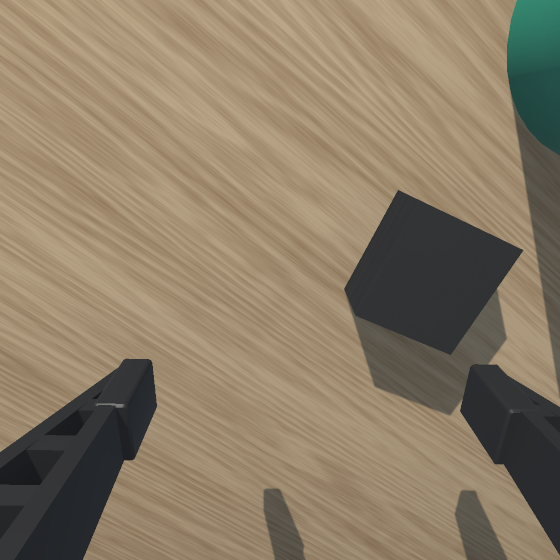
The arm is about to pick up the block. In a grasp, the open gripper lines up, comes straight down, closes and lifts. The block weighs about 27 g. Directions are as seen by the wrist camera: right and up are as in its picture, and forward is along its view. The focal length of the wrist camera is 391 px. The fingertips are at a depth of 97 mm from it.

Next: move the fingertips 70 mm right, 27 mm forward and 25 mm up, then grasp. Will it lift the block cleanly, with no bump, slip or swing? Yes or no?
No
